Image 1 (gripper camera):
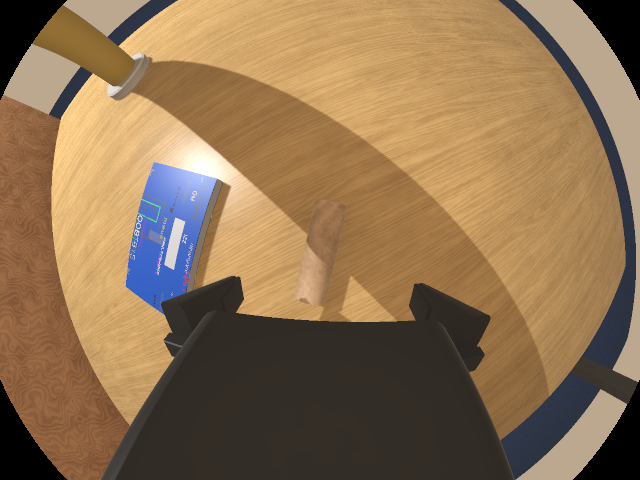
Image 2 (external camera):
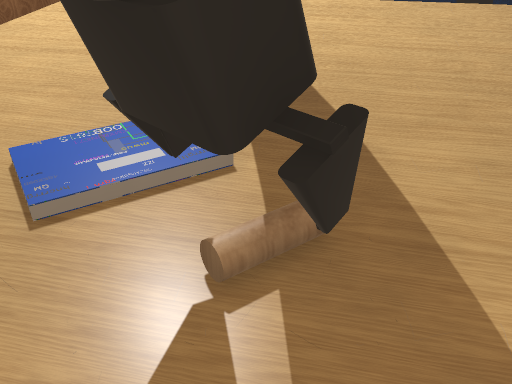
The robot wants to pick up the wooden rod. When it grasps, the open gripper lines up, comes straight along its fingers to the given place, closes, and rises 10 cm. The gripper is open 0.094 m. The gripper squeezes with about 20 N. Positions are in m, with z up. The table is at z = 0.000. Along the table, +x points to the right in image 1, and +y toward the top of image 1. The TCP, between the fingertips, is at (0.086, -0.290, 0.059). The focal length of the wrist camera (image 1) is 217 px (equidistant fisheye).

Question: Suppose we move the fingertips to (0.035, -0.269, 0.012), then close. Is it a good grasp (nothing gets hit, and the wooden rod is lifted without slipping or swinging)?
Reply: No

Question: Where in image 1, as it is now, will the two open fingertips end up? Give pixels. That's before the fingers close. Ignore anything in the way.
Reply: (208, 247) and (322, 252)

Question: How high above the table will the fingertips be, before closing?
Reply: 0.012 m

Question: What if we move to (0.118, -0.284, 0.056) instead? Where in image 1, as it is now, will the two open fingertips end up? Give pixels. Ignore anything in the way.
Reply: (300, 278) and (457, 279)

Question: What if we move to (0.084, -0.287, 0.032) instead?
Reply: (254, 275) and (395, 281)
